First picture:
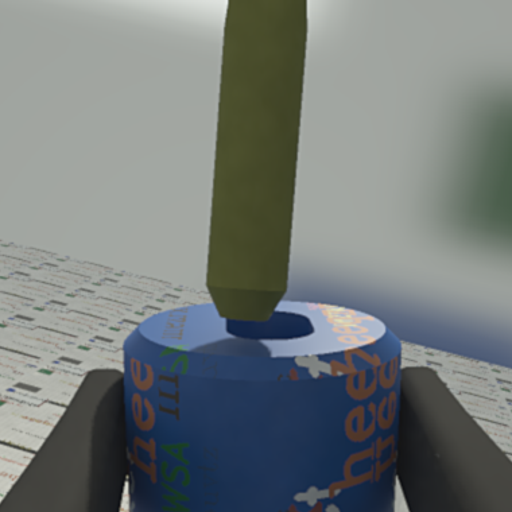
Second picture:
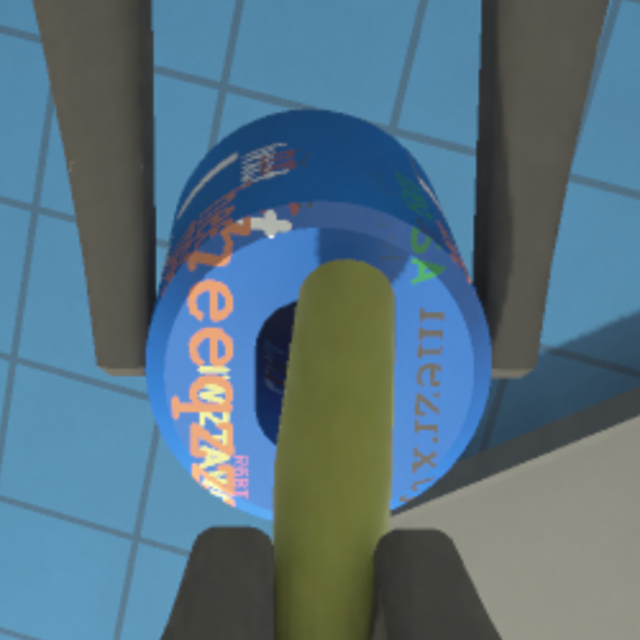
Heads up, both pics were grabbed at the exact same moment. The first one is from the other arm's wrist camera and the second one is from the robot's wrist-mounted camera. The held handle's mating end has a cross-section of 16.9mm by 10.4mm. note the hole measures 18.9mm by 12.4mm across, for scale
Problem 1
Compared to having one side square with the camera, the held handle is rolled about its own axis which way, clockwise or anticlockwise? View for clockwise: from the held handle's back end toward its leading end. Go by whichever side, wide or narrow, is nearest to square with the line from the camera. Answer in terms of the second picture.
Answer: anticlockwise
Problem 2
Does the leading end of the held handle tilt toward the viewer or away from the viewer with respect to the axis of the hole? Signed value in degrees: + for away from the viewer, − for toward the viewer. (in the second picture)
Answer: -8
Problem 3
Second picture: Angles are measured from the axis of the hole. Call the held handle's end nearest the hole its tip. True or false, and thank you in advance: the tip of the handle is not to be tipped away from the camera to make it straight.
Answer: False
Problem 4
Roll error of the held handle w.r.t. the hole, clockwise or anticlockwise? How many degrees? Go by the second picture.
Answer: clockwise, 1°
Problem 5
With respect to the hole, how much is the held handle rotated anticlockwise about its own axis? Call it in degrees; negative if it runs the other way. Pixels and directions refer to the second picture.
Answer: -1
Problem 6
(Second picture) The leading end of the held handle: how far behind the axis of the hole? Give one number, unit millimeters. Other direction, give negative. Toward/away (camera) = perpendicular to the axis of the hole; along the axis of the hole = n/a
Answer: -8.2
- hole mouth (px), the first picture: [268, 324]
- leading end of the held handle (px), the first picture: [243, 317]
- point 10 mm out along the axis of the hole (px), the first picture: [269, 254]
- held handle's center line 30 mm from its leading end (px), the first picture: [260, 85]
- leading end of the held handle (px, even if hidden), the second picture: [346, 314]
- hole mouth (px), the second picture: [309, 379]
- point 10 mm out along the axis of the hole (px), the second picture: [312, 413]
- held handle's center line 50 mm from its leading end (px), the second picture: [323, 600]
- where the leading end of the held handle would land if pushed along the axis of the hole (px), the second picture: [345, 305]
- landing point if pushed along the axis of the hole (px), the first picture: [243, 339]
